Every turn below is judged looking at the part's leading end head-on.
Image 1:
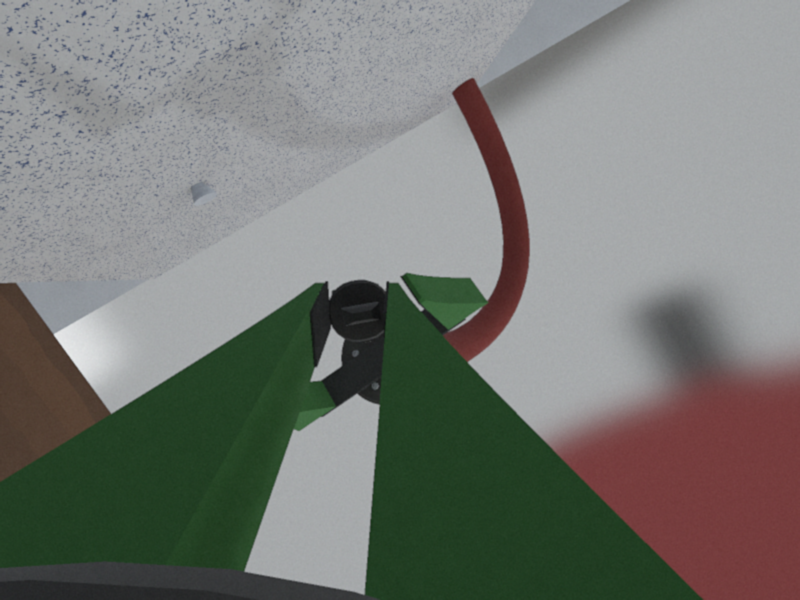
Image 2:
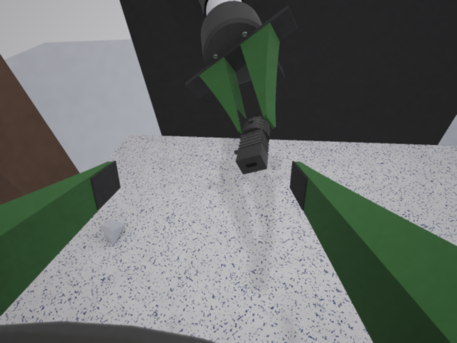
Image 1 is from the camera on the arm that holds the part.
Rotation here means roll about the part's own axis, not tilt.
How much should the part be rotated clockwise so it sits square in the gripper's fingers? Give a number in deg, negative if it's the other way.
-9
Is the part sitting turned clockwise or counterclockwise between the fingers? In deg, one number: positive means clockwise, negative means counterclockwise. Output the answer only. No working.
+9
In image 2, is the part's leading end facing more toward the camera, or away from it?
Toward
